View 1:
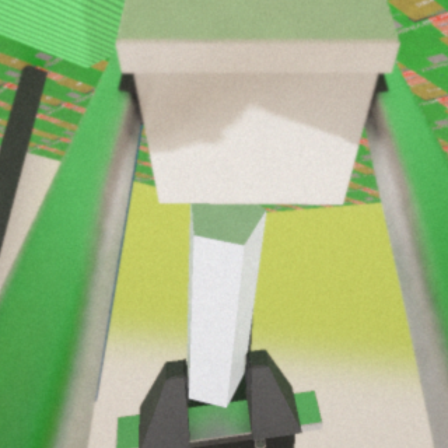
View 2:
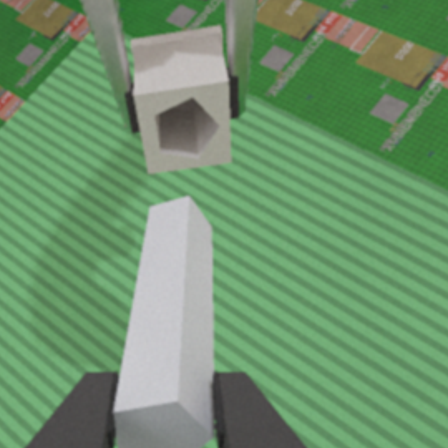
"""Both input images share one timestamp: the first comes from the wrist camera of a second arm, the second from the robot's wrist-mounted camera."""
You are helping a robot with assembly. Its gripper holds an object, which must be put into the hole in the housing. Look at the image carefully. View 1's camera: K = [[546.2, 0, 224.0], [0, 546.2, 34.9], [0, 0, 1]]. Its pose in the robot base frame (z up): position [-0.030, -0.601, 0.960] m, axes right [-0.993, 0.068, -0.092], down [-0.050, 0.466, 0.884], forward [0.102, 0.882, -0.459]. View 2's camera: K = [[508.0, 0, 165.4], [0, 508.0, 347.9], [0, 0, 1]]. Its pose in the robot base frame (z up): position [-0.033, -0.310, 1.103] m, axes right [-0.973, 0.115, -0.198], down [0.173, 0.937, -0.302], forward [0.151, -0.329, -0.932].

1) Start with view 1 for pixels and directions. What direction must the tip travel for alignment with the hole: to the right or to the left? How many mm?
Right, 6.6 mm
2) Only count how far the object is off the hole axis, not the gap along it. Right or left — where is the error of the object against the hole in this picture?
Left
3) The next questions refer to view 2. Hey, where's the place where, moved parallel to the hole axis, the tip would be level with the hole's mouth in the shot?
(172, 148)
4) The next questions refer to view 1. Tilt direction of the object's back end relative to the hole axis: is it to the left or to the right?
Left
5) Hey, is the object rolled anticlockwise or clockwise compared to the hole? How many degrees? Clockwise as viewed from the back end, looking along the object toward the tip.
Clockwise, 7 deg
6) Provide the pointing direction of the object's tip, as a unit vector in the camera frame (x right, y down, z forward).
[0.05, -0.84, -0.54]
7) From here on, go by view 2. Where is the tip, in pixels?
(177, 226)
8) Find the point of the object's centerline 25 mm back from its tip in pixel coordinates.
(174, 260)
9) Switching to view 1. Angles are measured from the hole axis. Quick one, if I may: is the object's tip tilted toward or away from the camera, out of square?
Away
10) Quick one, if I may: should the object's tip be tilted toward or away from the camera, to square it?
Toward
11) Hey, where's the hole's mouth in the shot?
(249, 131)
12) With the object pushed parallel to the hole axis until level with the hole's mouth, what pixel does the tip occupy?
(222, 106)
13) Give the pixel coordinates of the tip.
(225, 212)
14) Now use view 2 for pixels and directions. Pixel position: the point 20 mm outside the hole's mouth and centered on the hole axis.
(187, 156)
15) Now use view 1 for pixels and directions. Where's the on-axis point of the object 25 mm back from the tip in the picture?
(222, 260)
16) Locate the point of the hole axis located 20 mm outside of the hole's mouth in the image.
(248, 176)
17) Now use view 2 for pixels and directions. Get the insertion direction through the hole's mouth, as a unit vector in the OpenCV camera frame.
[-0.03, -0.80, 0.60]
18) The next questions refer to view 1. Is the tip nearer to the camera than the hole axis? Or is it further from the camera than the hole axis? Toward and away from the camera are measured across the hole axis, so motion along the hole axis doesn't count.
Further
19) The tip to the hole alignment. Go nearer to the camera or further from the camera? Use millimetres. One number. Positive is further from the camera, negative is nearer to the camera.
-7.7
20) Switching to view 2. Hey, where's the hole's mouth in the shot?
(185, 130)
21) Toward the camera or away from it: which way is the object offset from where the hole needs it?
Away
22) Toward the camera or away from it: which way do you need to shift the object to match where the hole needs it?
Toward
